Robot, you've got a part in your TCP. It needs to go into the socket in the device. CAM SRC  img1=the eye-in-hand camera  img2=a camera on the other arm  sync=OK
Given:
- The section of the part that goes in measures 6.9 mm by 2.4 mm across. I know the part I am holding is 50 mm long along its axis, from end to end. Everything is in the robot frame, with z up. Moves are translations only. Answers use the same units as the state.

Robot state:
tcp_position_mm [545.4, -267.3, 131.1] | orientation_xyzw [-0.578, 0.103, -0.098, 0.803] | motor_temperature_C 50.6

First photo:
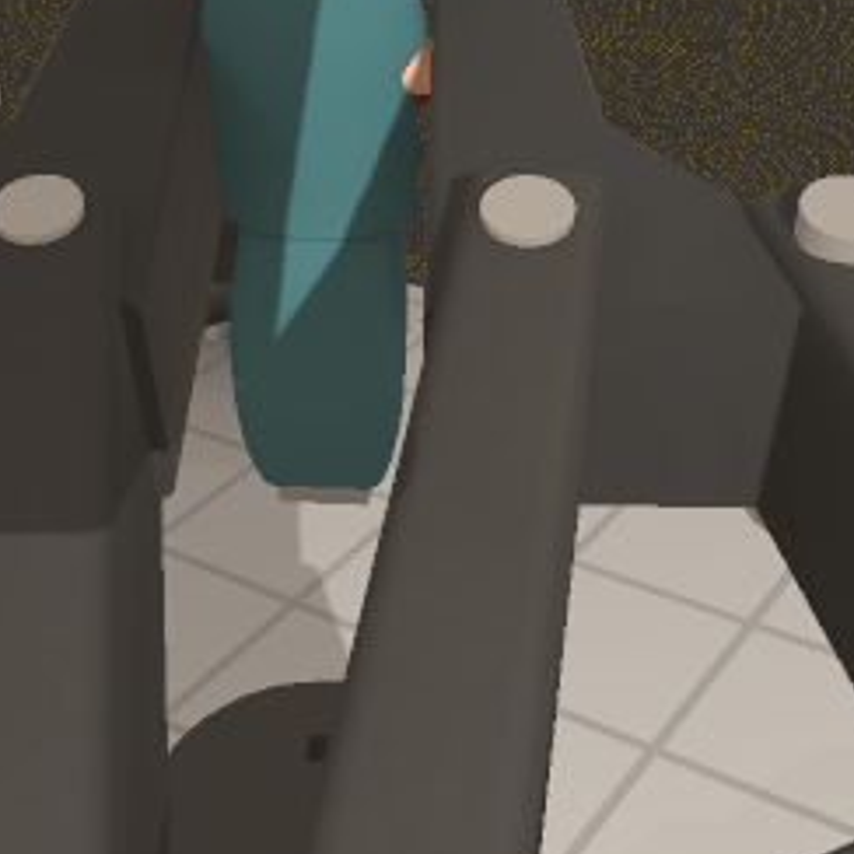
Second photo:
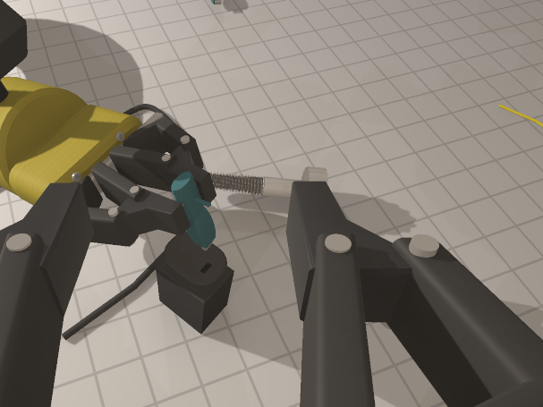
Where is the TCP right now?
[545.4, -267.3, 131.1]
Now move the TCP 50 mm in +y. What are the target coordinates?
[545.4, -217.3, 131.1]
